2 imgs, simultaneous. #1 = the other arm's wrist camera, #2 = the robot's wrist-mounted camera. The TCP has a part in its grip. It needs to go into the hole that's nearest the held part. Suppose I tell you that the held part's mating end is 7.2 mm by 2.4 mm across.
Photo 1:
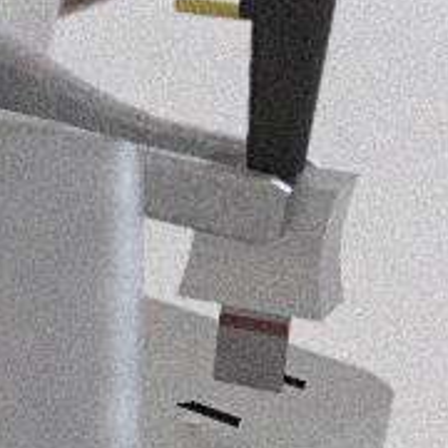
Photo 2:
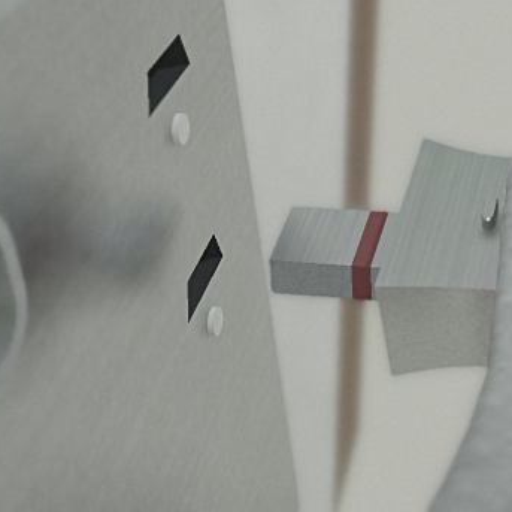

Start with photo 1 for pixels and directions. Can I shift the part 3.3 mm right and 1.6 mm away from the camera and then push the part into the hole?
No. That move goes the wrong way. Swing the part's back end 4° right, pivoting on its tip. Turn it 10° clockwise, as seen from its back end. Move the part 3.3 mm left and 1.6 mm away from the camera. Then guide it straight in.
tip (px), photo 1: (250,383)
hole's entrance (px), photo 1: (211,412)
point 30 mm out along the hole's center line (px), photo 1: (263,129)
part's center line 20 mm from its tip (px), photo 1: (272,190)
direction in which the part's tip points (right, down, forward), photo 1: [-0.06, 0.94, 0.33]
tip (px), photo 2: (283,244)
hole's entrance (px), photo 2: (203,272)
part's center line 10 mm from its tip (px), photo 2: (421,253)
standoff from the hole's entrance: 4.5 mm
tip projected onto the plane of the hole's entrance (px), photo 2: (220,242)
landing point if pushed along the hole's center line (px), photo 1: (242,424)

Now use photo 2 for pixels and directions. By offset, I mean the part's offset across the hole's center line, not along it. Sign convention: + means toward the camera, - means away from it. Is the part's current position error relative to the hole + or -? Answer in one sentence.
The error is -.
